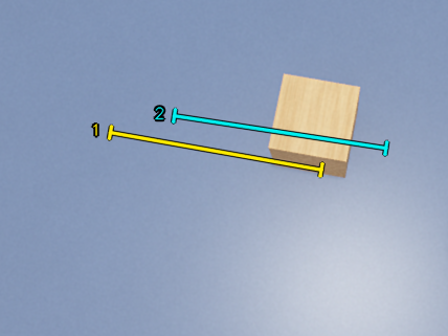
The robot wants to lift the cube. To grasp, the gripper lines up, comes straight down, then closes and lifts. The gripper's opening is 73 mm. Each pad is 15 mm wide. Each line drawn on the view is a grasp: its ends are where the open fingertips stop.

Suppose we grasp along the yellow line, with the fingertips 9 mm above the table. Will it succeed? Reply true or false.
false
